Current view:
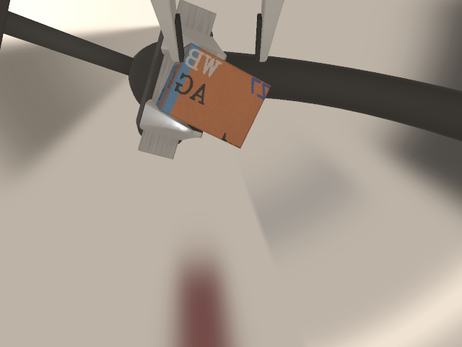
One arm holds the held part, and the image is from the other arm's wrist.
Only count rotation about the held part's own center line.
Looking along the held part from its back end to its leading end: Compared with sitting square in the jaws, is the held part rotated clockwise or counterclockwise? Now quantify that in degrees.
Counterclockwise, 9 degrees
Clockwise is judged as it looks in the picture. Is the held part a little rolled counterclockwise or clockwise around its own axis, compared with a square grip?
Clockwise
